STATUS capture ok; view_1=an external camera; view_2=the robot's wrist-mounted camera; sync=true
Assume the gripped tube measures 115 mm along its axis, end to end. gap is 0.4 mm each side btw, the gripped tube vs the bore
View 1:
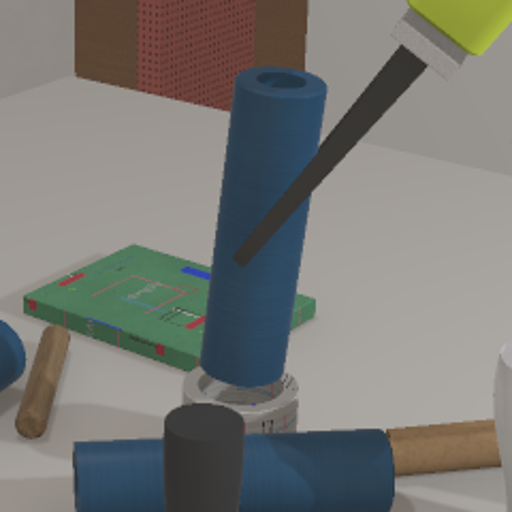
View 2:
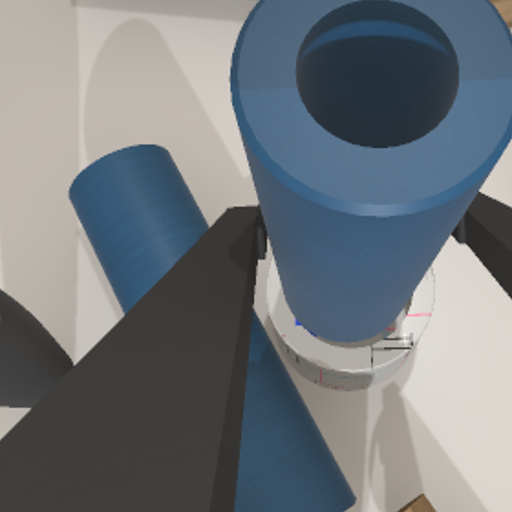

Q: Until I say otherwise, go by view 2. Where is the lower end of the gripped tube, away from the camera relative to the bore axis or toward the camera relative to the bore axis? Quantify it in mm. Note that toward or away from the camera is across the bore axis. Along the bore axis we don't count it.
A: toward, 0.8 mm

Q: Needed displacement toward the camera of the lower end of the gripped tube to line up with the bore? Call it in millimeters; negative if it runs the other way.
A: -0.8

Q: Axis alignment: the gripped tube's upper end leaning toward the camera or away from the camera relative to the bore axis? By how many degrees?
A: toward, 5 degrees

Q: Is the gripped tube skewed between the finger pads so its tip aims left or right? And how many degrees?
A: right, 1 degree

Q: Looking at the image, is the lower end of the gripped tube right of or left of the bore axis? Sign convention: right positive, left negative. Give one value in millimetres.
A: -1.4
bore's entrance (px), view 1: [240, 385]
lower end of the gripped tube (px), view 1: [241, 366]
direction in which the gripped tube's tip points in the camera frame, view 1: [-0.05, 0.88, 0.48]
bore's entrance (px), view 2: [350, 285]
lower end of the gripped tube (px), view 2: [346, 277]
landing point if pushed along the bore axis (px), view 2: [345, 287]
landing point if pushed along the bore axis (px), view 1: [240, 386]
